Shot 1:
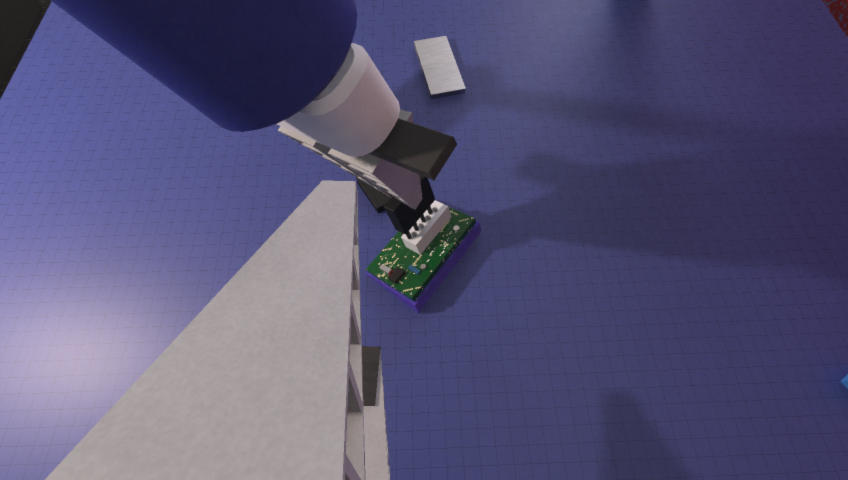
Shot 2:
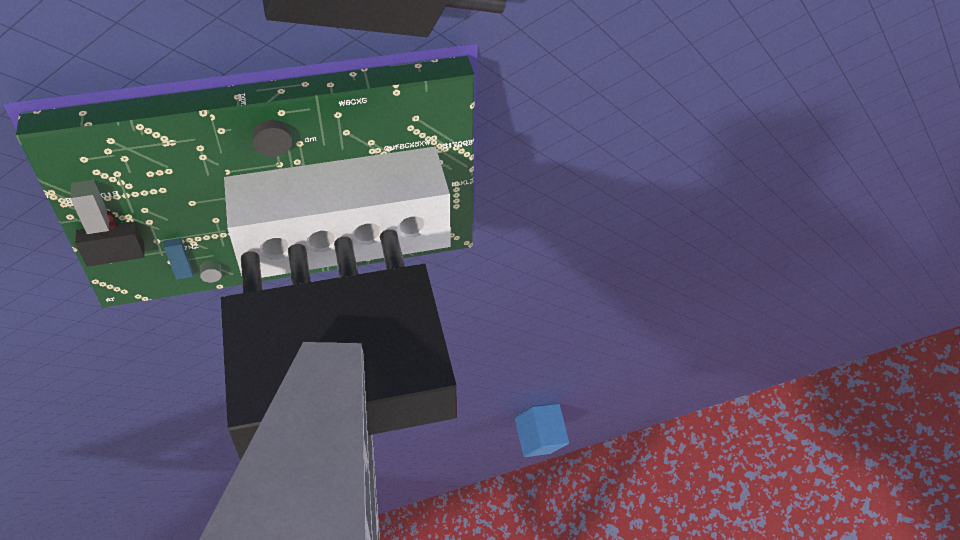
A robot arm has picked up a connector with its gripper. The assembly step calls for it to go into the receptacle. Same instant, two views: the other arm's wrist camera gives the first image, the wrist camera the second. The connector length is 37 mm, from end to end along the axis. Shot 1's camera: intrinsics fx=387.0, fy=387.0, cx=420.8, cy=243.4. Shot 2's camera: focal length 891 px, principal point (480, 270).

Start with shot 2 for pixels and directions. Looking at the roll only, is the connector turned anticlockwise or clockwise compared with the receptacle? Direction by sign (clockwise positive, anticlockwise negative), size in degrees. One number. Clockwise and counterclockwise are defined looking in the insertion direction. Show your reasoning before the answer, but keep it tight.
Across its leading end, its midline runs from (241, 258) to (396, 234)
Matched to the receptacle, that would run from (241, 258) to (396, 234)
So it's rolled about 0°
Answer: 0

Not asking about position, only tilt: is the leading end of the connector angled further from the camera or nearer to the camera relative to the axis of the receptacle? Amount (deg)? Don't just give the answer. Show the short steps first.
If it were straight, the connector would be seen about 48° from end-on
It's seen about 47° from end-on
Its back end leans 48 - 47 = 1° nearer to the camera, so its leading end points further from the camera
Answer: Further, 1°

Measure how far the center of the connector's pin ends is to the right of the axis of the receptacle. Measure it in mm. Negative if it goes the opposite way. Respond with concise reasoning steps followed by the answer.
Leading end at (320, 246), receptacle at (344, 237)
Gap along the axis ≈ 1.2 mm
Pushed straight in, it lands at (319, 241)
Its miss has a component of 25.7 px to the left
Scale that way ≈ 5.79 px/mm
Offset = 25.7 / 5.79 = 4.4 mm
Answer: -4.4

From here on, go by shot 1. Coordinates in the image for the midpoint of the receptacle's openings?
(424, 221)

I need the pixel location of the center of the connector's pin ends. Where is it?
(420, 224)

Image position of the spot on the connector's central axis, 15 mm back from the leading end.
(414, 211)

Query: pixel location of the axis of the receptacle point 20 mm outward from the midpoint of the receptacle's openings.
(417, 203)

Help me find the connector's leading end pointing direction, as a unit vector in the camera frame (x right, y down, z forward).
[0.26, 0.56, 0.79]

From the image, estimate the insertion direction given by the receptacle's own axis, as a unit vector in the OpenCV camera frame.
[0.24, 0.55, 0.80]

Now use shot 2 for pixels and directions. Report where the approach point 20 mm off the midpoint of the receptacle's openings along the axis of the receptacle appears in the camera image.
(361, 327)

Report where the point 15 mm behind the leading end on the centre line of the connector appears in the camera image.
(330, 312)

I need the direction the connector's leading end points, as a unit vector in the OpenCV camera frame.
[-0.23, -0.74, 0.64]

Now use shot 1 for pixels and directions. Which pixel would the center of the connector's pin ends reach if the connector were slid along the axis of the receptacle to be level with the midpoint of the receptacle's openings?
(420, 225)

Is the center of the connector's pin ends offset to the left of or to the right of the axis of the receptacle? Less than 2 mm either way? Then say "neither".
Left

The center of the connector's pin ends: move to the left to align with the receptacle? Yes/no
No
